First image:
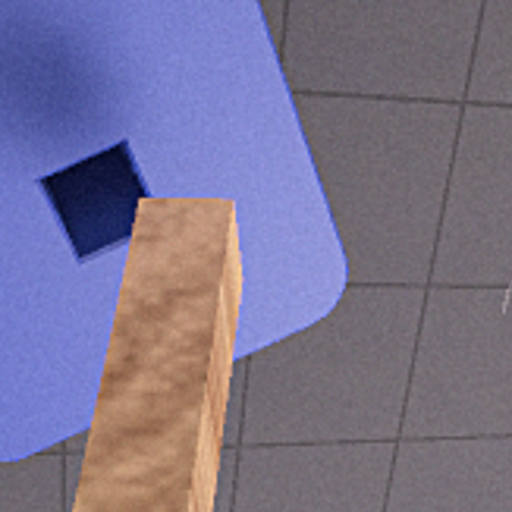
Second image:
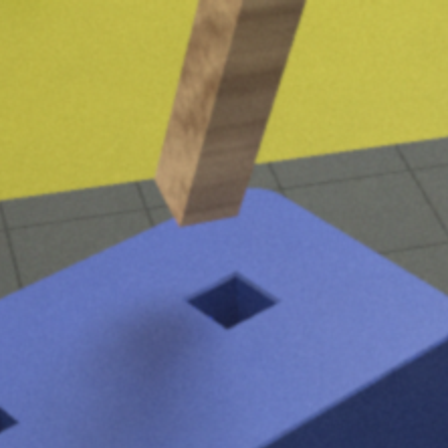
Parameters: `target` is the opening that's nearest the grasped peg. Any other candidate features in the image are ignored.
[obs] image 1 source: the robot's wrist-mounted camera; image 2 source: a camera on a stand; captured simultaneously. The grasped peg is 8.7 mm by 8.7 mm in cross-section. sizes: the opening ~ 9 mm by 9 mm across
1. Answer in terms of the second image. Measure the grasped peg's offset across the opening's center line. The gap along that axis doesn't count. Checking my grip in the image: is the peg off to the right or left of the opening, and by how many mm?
Left, 3.9 mm
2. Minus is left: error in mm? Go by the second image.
-3.9 mm
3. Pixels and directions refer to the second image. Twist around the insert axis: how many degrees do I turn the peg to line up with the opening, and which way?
15°, counterclockwise
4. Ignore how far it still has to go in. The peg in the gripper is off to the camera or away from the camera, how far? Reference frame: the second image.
Away from the camera, 5.1 mm.
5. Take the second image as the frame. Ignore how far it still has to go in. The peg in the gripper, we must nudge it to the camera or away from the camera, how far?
To the camera, 5.1 mm.
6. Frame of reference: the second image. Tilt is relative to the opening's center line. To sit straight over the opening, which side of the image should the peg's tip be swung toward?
Right
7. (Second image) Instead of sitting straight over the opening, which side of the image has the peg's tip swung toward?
Left
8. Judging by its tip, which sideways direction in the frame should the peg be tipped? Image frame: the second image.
Right
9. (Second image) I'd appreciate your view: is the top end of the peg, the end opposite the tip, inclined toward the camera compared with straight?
Yes
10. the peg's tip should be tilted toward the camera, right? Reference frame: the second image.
yes
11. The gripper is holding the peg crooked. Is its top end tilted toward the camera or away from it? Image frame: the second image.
toward
